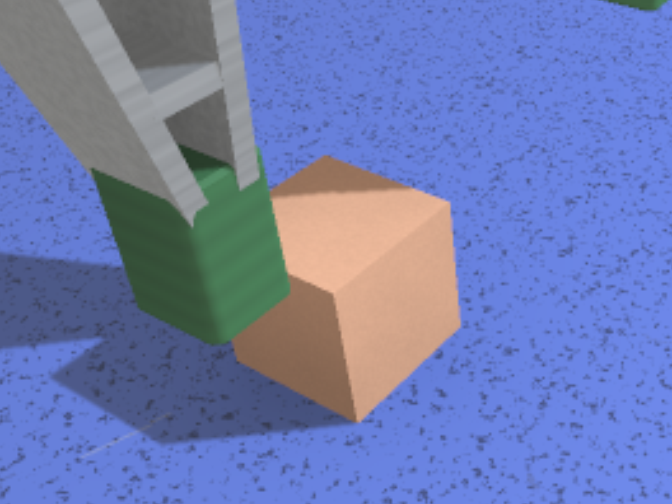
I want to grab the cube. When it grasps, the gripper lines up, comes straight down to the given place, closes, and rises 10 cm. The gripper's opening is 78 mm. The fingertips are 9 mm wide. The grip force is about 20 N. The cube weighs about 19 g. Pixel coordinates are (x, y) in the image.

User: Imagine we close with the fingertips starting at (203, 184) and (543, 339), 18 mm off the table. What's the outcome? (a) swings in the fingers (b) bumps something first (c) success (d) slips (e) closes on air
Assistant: c
